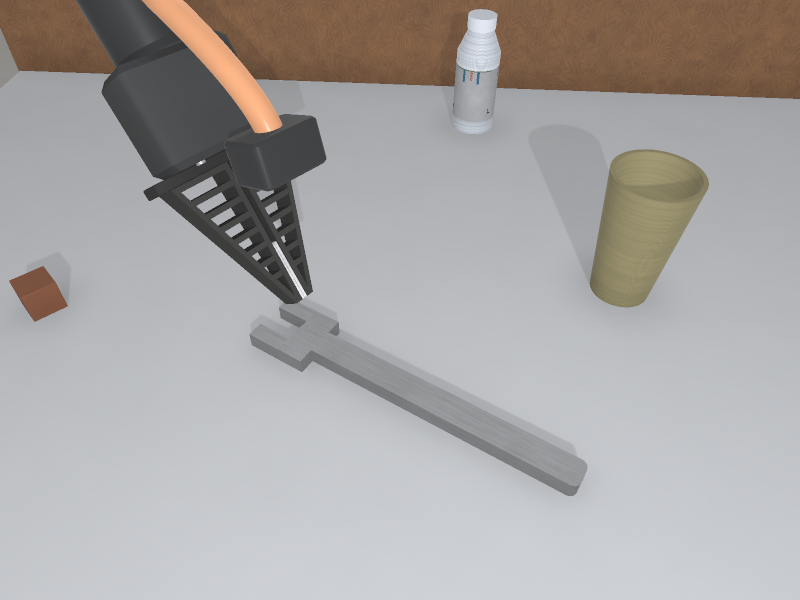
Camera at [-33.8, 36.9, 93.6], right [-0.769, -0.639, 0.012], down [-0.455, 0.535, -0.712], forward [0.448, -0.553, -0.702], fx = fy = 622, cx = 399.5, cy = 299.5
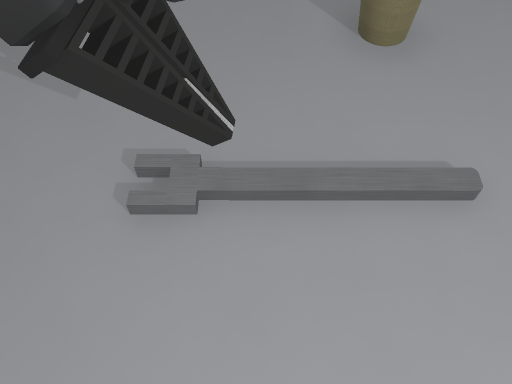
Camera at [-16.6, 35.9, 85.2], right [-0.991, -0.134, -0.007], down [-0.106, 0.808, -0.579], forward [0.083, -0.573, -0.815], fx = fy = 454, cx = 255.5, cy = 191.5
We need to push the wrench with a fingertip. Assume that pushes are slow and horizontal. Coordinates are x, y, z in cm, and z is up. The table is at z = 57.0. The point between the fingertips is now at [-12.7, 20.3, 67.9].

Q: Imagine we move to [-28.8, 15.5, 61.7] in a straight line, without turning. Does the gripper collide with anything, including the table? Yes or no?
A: No
